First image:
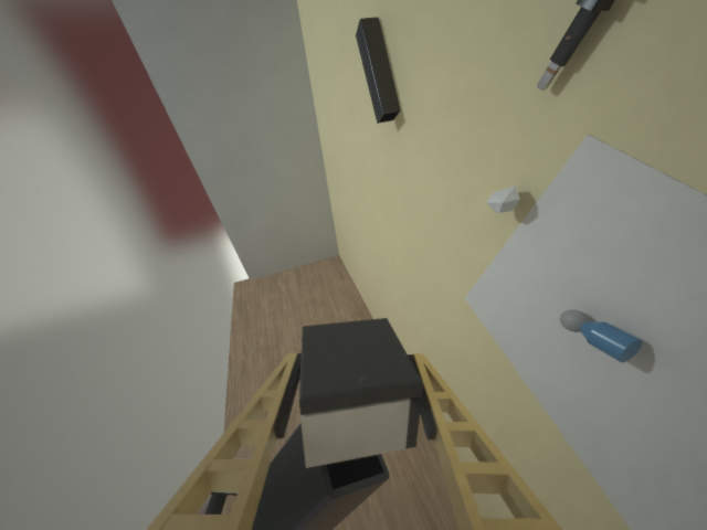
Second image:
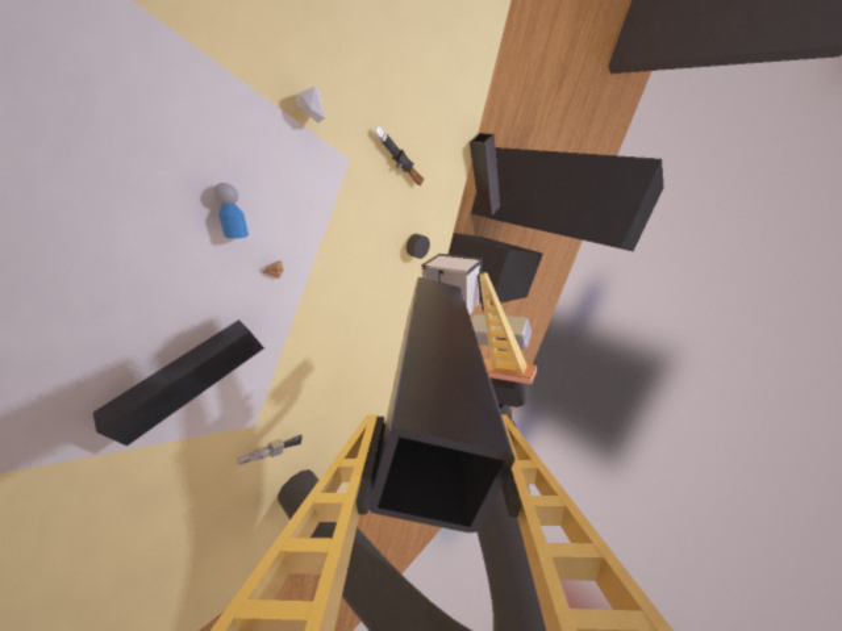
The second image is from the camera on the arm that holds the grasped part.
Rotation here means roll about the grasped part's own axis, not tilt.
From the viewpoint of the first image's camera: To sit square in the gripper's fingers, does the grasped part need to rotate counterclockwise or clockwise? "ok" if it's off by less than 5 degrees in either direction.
clockwise
